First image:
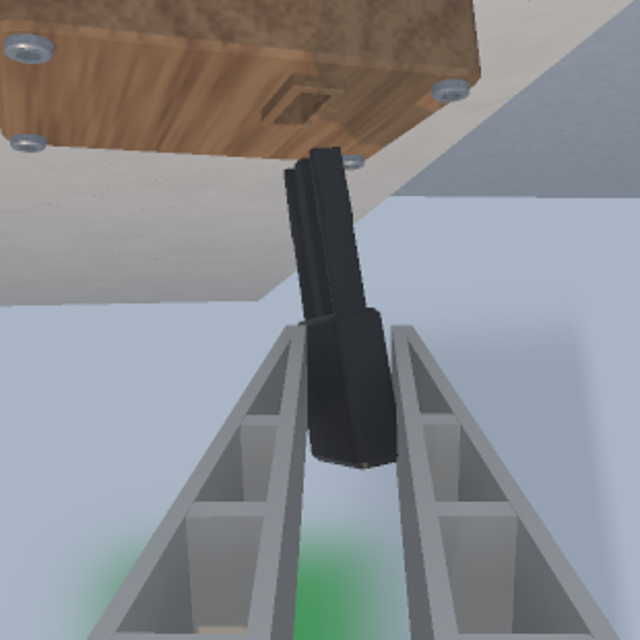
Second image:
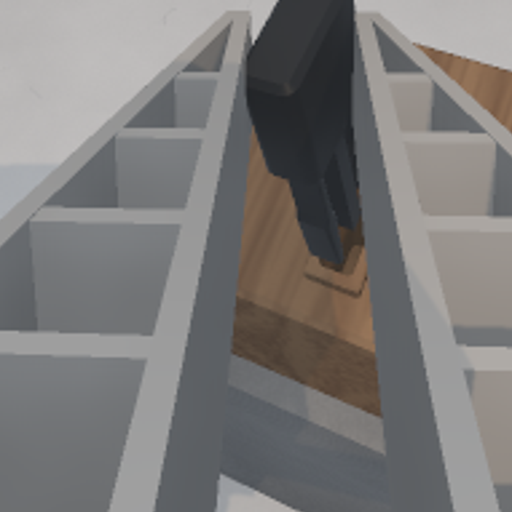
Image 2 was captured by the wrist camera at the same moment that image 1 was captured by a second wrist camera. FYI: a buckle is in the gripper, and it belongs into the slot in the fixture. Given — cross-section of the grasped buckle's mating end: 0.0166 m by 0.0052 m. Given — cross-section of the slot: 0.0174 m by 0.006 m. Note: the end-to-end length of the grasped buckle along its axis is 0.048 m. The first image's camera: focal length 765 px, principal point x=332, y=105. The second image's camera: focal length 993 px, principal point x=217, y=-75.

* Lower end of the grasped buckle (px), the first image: x=310, y=159
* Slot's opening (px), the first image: x=301, y=110
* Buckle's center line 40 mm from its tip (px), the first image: x=347, y=402
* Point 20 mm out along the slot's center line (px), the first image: x=304, y=217
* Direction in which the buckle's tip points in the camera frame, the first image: [-0.16, -0.94, 0.29]
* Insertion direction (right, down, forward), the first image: [-0.04, -0.94, 0.34]
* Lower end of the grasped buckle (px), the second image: x=342, y=218
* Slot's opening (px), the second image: x=352, y=225
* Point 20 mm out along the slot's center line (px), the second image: x=351, y=165
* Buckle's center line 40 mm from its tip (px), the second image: x=304, y=64
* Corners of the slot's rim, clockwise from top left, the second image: x=352, y=176, x=385, y=187, x=351, y=277, x=317, y=264
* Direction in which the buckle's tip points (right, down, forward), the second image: [0.21, 0.71, 0.67]
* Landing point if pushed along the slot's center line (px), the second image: x=343, y=248
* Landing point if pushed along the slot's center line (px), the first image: x=308, y=101
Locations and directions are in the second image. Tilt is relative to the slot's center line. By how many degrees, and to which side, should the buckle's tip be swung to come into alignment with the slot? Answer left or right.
7 degrees, left
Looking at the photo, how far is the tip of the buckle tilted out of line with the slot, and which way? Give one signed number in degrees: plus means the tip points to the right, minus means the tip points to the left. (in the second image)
7°
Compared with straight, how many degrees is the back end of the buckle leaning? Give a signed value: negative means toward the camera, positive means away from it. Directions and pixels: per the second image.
+3°
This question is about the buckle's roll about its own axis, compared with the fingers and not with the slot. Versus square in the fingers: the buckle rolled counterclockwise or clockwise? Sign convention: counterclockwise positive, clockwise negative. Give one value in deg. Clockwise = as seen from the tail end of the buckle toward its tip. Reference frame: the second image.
-24
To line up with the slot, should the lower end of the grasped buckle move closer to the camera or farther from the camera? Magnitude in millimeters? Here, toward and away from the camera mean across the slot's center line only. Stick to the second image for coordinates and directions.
Farther, 4.2 mm
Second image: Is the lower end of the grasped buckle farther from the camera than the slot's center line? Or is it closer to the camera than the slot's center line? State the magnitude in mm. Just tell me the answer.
Closer, 4.2 mm
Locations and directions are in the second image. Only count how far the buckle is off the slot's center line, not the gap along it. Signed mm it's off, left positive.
1.5 mm
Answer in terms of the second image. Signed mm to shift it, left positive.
-1.5 mm
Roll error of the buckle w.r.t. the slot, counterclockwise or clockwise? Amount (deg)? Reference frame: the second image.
Clockwise, 2°
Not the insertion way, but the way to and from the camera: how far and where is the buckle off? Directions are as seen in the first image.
4.2 mm too close to the camera
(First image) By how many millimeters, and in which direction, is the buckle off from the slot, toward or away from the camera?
4.2 mm toward the camera
